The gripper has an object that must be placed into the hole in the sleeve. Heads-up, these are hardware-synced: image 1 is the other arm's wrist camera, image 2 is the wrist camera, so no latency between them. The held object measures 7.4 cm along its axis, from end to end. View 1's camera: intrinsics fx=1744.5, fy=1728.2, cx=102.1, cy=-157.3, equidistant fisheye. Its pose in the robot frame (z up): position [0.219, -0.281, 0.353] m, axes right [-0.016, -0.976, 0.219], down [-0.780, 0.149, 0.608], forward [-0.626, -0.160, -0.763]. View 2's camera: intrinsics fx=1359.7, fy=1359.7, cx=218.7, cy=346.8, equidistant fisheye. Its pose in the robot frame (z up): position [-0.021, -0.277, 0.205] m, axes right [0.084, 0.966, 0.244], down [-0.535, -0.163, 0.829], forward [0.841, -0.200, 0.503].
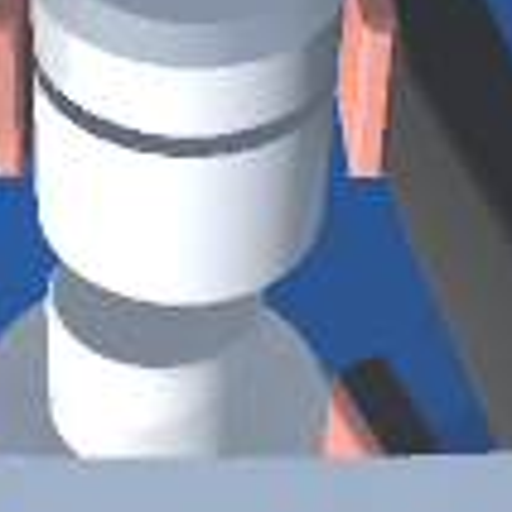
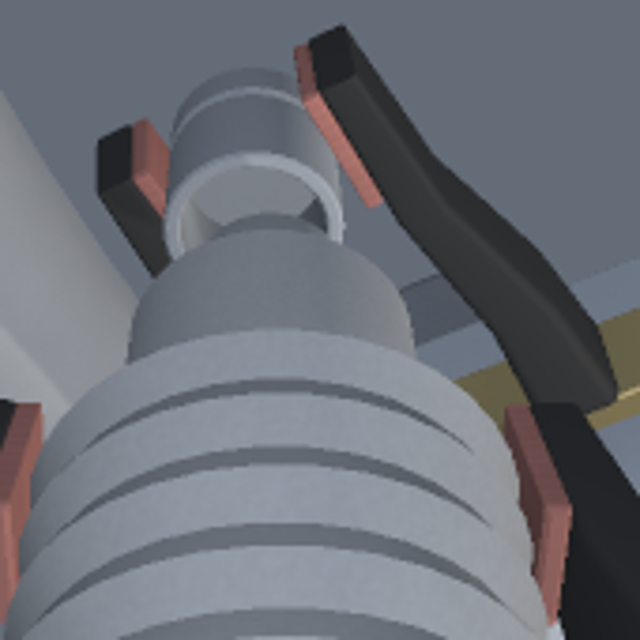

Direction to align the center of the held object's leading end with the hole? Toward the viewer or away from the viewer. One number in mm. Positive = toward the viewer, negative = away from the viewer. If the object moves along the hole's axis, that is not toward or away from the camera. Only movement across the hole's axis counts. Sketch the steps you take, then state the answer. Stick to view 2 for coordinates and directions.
View 2: tip at (269, 274), hole at (253, 232)
View 1: tip at (155, 290), hole at (180, 204)
Let g be the gap along the axis, d the offset away from view 2's camera, and s the offset to the right in view 2
s ≈ 1.8 mm
In view 2 it looks 4.6 mm out along the axis: 0.54 g + 0.84 d - 0.01 s = 4.6
In view 1 it looks 6.8 mm out along the axis: 0.71 g + 0.61 d + 0.34 s = 6.8
Solving: g = 8.9 mm, d = -0.2 mm
Answer: -0.2
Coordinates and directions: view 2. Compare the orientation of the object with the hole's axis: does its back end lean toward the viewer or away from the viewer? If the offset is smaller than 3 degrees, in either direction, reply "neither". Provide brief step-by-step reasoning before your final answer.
If it were straight, the object would be seen about 35° from end-on
It's seen about 35° from end-on
Its back end leans 35 - 35 = 0°
Answer: neither
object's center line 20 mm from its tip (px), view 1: (150, 446)
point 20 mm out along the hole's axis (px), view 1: (172, 375)
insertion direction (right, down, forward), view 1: [0.00, -0.84, -0.54]
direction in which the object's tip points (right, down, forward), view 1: [0.00, -0.84, -0.54]
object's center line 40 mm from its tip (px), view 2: (274, 533)
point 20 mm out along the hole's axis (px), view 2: (253, 336)
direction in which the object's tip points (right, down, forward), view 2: [0.02, -0.61, 0.79]
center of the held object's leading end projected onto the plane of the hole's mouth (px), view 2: (268, 231)
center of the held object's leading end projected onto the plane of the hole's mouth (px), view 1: (158, 211)
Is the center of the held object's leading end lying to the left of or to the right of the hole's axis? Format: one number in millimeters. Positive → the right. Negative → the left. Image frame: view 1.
-1.6
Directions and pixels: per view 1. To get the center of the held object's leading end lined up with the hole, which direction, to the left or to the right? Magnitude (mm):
right, 1.6 mm
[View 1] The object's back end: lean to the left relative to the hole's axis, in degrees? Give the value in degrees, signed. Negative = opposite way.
0
